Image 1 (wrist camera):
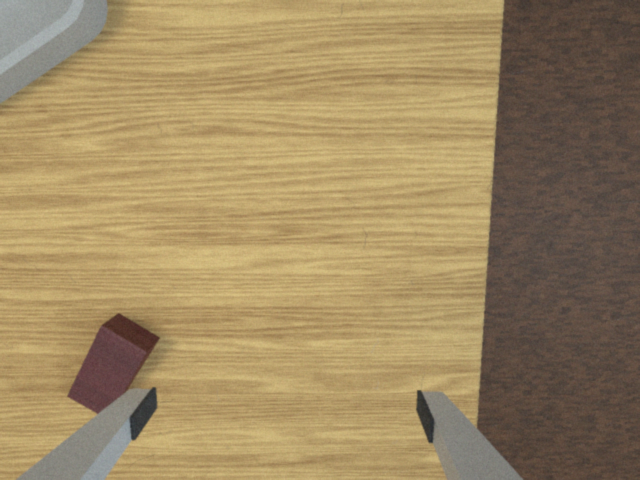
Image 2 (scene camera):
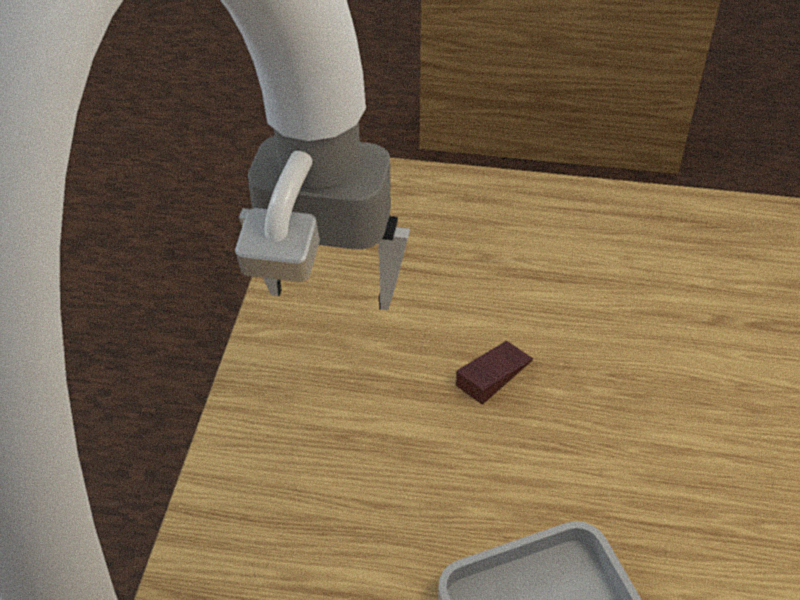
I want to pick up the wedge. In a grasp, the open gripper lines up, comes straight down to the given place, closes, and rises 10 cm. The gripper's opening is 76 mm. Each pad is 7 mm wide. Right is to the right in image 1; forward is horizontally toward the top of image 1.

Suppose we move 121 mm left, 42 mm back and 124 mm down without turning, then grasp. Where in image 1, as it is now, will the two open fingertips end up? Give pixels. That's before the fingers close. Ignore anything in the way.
(50, 343) and (172, 344)

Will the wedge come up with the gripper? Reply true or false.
true

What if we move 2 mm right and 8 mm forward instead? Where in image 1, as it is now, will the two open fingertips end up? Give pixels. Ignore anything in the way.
(162, 373) and (424, 375)

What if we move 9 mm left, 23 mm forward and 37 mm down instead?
(168, 284) and (371, 285)

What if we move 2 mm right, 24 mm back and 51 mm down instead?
(213, 381) and (390, 382)
